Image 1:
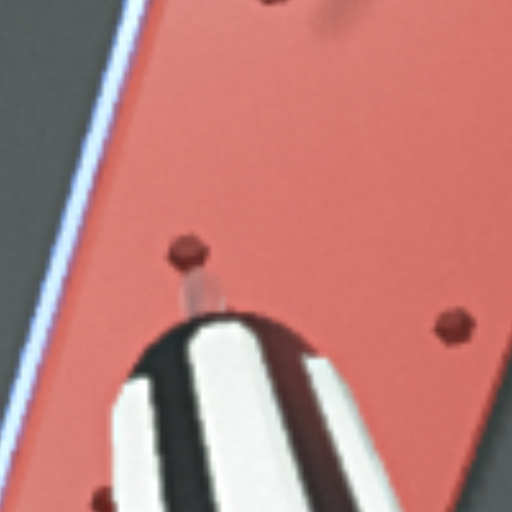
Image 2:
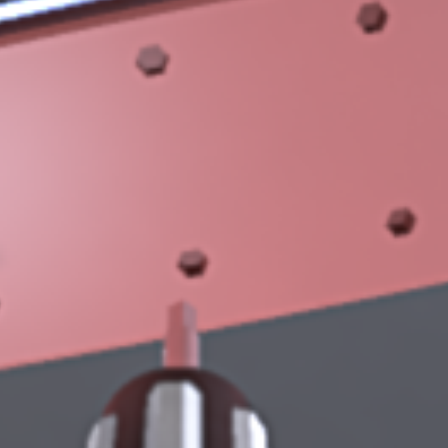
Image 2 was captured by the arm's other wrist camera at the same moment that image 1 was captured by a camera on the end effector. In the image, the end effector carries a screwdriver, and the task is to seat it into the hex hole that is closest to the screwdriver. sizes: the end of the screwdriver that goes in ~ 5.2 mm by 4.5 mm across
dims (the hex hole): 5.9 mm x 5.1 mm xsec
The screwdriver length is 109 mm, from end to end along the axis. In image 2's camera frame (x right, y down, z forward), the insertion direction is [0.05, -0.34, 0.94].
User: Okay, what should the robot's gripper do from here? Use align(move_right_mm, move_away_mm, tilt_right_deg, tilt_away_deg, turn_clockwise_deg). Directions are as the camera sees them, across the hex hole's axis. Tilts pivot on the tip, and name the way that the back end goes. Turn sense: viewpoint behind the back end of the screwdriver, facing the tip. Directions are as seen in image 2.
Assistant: align(3.3, -0.1, 4, 1, 16)

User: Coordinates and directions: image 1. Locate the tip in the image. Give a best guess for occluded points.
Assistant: (199, 286)

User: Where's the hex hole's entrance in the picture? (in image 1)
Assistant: (188, 253)

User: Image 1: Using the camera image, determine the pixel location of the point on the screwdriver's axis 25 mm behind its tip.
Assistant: (216, 360)

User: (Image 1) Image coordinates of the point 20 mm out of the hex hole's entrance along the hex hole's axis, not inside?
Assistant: (192, 312)

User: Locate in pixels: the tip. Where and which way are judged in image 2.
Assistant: (181, 314)

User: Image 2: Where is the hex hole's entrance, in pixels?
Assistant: (192, 263)

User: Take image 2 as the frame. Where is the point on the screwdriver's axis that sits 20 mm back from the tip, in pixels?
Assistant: (180, 369)

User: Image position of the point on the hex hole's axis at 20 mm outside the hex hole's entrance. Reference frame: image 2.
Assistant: (202, 309)

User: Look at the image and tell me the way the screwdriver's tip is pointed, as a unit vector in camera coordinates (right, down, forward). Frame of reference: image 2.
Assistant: [0.12, -0.34, 0.93]

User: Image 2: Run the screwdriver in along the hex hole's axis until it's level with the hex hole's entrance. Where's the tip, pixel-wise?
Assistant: (174, 268)

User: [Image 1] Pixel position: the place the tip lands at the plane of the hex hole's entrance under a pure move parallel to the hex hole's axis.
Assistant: (194, 230)
